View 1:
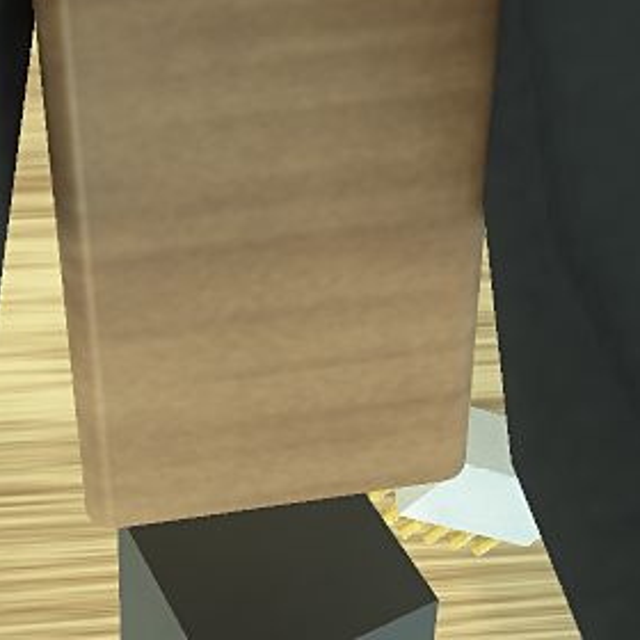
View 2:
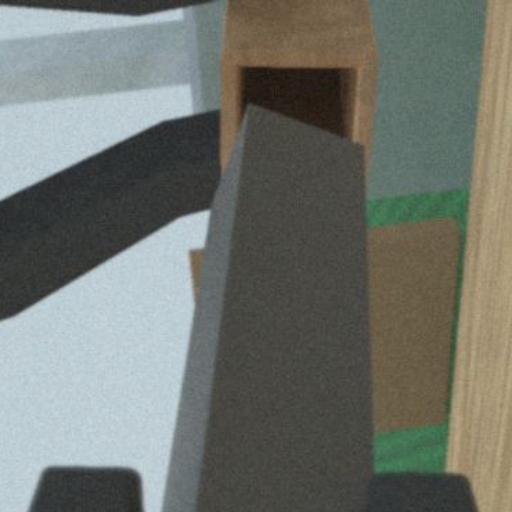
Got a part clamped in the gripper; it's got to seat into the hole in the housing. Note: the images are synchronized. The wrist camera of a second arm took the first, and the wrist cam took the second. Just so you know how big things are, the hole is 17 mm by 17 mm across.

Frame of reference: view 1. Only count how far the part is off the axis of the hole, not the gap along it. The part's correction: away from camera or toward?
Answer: Away from the camera.
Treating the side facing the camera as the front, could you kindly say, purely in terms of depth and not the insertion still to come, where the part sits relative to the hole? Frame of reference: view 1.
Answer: In front of it
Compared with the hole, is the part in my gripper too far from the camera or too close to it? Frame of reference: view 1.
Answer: It's too close to the camera.
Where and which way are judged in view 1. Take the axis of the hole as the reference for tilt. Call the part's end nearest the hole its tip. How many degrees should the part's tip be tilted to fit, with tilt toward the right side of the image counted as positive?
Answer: -2°
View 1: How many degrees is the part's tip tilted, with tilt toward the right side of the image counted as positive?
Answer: 2°
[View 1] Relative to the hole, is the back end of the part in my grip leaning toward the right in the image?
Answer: No
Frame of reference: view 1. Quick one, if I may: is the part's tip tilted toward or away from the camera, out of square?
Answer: Away
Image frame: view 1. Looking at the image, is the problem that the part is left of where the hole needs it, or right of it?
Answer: It's right of it.
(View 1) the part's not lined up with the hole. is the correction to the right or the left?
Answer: to the left
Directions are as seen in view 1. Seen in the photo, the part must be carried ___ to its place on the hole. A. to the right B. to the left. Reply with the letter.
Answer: B
